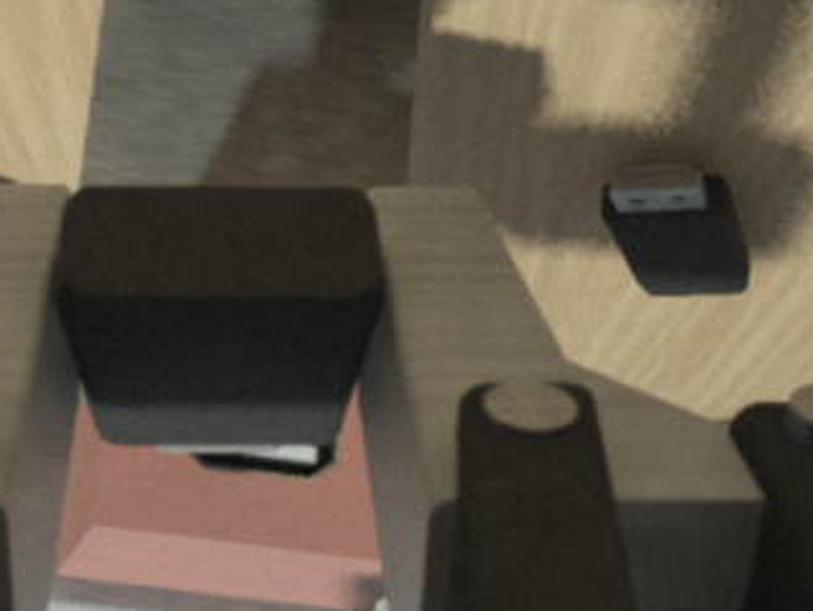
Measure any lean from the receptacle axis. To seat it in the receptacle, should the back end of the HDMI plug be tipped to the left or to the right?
right
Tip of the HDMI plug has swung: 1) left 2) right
2
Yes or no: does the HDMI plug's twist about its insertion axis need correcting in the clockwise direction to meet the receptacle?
Yes
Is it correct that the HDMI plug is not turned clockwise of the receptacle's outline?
Yes
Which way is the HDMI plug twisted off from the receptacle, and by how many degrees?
Counterclockwise, 5.4°
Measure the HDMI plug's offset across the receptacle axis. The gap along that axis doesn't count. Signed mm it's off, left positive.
5.6 mm
